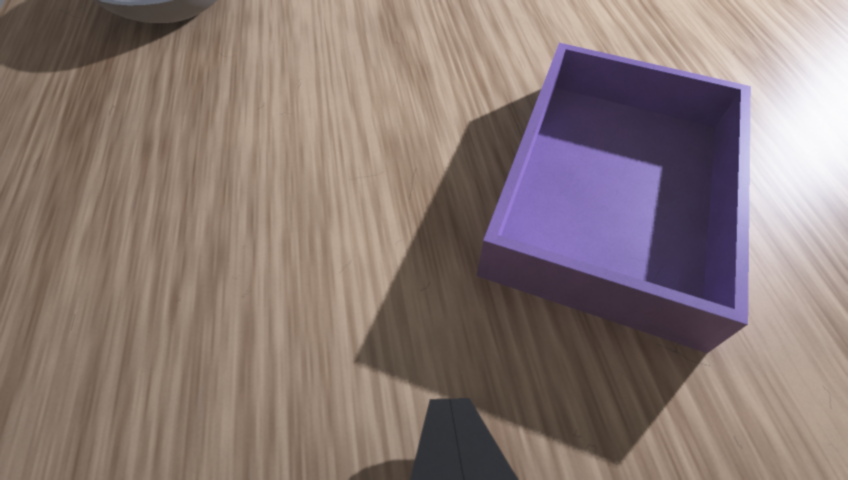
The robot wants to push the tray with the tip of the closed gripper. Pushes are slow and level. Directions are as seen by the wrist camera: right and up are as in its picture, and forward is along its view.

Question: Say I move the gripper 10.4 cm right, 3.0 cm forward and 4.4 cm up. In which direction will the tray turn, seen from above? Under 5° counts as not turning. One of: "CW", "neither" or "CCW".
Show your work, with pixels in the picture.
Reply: The push goes from (449, 407) to (725, 263).
In the picture, it goes mostly right.
The center of mass is at (618, 181).
The push's line passes below the center of mass.
Pushing right, below the center of mass, turns it counterclockwise.
Answer: CCW
